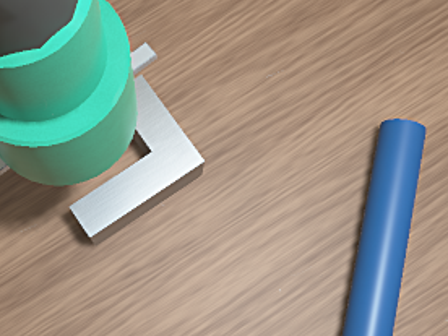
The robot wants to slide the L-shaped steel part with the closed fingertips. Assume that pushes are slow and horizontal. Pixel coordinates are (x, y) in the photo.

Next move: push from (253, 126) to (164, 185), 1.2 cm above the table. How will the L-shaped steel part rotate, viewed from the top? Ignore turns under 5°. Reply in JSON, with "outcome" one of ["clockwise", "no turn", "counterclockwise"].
{"outcome": "clockwise"}
